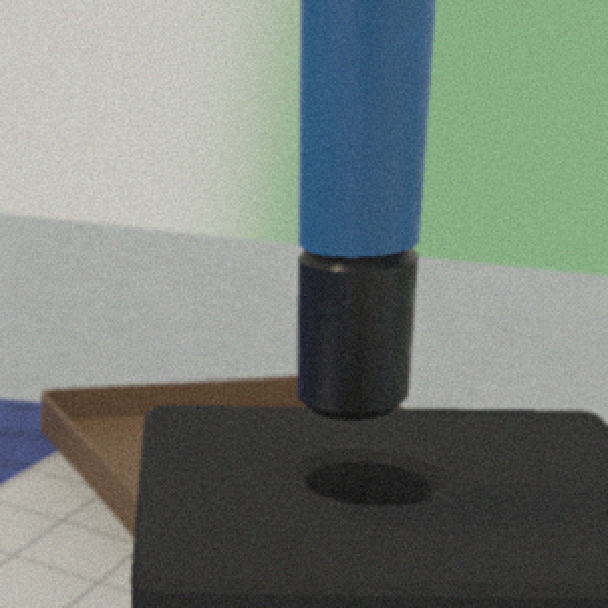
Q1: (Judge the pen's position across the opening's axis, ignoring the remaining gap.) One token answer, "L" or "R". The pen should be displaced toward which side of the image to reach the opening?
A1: R

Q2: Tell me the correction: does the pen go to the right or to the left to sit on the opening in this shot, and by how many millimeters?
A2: To the right, 2 millimeters

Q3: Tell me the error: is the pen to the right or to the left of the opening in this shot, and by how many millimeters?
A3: To the left, 2 millimeters

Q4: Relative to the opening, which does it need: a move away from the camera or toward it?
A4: away

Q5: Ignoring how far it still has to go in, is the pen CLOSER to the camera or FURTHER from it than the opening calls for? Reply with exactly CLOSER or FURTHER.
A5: CLOSER

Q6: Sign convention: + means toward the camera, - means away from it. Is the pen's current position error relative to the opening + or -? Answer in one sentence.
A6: The error is +.

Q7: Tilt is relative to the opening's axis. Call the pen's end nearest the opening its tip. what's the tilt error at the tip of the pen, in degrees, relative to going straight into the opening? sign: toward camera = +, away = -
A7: -3°

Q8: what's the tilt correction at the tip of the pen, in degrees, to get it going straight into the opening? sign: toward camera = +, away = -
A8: +3°

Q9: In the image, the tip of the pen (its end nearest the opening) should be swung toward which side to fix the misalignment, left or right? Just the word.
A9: left

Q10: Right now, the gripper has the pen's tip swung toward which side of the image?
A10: Right

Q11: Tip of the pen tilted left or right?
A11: Right
